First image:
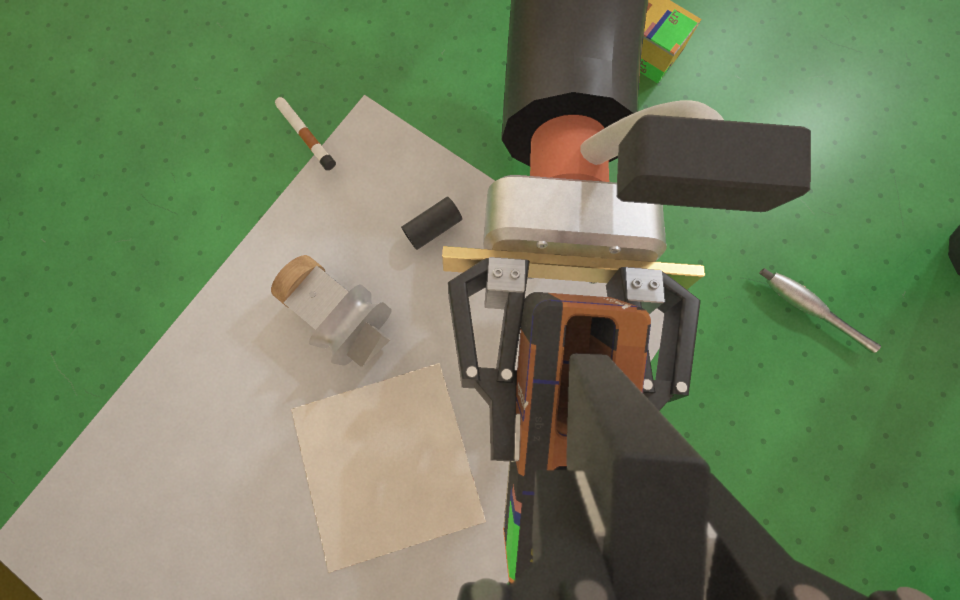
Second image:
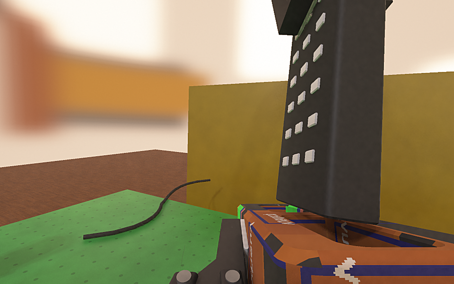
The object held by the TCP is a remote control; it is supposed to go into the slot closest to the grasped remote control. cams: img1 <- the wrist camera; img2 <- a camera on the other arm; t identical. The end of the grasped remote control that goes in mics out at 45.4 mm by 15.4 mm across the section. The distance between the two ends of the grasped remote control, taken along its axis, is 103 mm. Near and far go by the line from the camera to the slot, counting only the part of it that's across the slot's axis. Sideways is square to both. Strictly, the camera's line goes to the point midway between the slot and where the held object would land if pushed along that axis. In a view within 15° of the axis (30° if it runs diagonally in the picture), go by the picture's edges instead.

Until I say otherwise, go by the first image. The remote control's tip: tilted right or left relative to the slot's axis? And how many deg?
Right, 7.9°
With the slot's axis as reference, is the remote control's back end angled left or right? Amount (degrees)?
Left, 7.9°
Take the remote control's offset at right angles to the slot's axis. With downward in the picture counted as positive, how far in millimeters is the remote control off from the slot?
+12 mm
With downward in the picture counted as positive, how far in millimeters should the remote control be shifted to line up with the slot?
-12 mm
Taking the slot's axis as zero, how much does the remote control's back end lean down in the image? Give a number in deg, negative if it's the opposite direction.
-3.3
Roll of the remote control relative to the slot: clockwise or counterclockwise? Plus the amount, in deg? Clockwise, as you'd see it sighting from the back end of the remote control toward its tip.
Counterclockwise, 3.3°
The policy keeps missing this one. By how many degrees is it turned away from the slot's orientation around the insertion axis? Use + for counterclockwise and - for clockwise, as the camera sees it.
3.3°
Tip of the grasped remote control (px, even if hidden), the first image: (587, 411)
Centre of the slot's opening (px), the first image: (586, 378)
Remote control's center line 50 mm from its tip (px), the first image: (607, 462)
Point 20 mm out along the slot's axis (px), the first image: (600, 394)
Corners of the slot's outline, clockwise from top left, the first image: (567, 314), (618, 318), (604, 440), (555, 437)
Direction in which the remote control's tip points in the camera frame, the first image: [0.14, -0.06, 0.99]
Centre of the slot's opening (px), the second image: (334, 224)
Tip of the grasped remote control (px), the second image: (313, 209)
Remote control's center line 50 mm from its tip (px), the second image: (323, 79)
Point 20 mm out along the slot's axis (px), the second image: (328, 158)
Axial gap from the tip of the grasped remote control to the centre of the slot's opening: 3 mm
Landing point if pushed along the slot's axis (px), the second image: (314, 219)
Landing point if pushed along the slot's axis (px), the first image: (585, 408)
